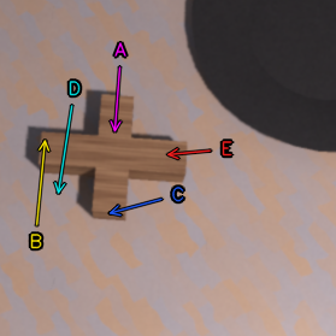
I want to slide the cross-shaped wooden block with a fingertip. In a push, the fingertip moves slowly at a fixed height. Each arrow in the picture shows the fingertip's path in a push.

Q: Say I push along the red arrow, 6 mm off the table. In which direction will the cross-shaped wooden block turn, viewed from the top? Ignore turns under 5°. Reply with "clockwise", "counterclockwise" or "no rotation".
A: no rotation
